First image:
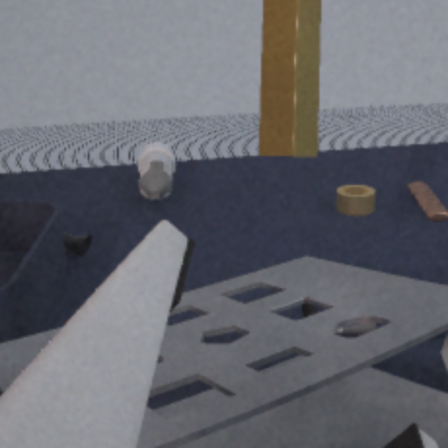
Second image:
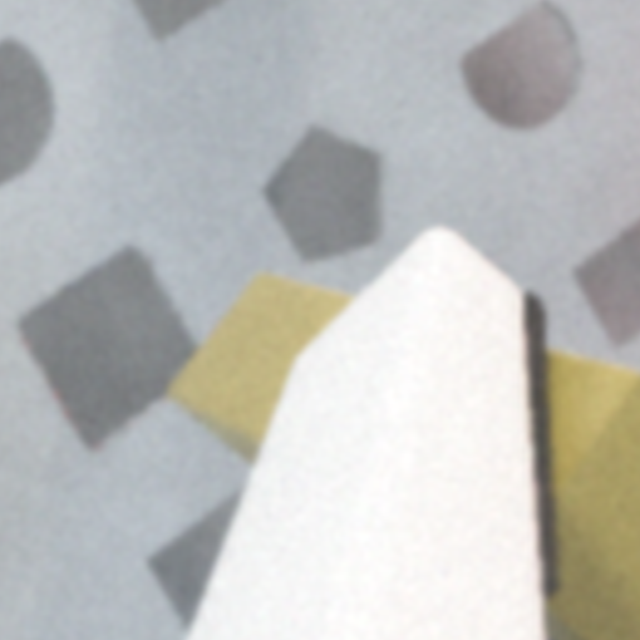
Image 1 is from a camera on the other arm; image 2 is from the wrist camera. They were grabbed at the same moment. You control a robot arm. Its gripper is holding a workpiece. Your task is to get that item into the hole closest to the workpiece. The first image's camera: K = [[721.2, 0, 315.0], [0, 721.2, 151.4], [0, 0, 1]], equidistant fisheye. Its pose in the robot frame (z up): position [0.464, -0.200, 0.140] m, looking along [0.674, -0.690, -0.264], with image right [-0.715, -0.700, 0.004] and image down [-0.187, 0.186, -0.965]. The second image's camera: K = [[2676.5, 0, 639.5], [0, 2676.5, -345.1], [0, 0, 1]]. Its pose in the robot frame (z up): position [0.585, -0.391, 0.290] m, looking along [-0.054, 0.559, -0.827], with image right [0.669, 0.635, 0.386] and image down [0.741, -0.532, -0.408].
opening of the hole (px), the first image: [301, 308]
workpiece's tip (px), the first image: [288, 156]
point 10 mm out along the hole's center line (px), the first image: [297, 272]
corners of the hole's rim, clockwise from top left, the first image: [268, 310], [306, 297], [335, 305], [296, 320]
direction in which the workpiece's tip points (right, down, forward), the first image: [-0.02, 1.00, -0.01]
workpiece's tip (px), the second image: [270, 377]
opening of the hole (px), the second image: [116, 345]
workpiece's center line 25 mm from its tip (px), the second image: [355, 413]
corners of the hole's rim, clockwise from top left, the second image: [17, 324], [139, 241], [211, 365], [92, 452]
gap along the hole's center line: 40.7 mm
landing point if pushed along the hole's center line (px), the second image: [97, 386]
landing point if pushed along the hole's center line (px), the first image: [306, 303]
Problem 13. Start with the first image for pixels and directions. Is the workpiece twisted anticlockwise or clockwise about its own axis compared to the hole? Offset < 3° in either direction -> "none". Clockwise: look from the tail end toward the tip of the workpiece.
anticlockwise
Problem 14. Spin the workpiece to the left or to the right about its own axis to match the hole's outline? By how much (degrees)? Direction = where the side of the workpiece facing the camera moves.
20° left
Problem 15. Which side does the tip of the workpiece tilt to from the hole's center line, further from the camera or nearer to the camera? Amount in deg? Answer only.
7° nearer
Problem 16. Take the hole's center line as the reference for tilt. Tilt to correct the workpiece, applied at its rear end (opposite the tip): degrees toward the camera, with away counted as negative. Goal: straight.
7°
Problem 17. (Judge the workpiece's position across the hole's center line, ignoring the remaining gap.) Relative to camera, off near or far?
Far
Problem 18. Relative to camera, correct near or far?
Near
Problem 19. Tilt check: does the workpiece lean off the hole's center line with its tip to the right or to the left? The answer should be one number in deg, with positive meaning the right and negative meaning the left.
-8
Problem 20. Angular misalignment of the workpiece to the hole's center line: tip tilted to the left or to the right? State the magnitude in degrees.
8° left
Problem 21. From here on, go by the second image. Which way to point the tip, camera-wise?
Toward the camera.
